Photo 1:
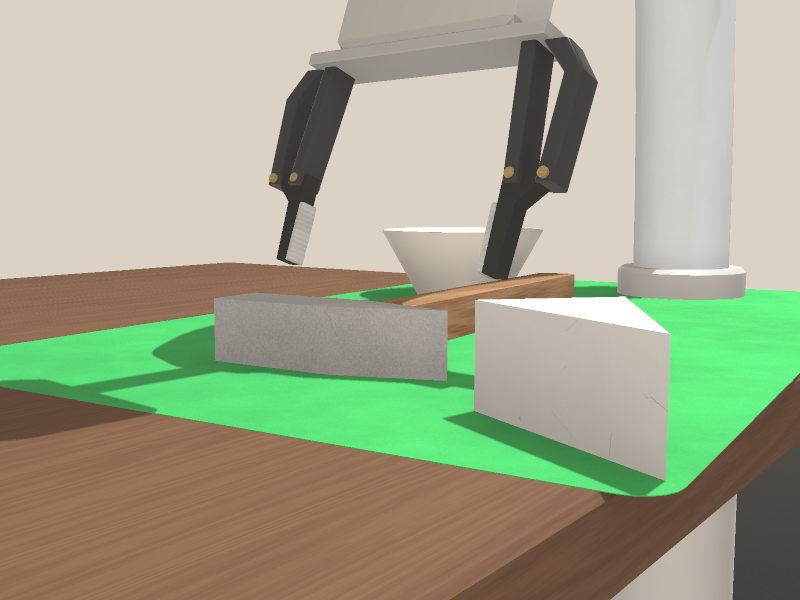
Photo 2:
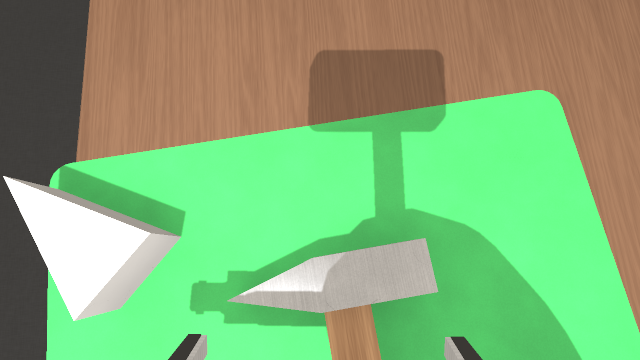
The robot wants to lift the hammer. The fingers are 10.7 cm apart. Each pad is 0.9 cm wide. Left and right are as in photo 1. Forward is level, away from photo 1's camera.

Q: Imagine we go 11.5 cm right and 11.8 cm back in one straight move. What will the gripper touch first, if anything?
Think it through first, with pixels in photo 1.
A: Path of the gripper's tip: (380, 268) to (757, 298)
Height above the table: 4.0 cm to 4.0 cm
Nothing is in the way.
Answer: Nothing
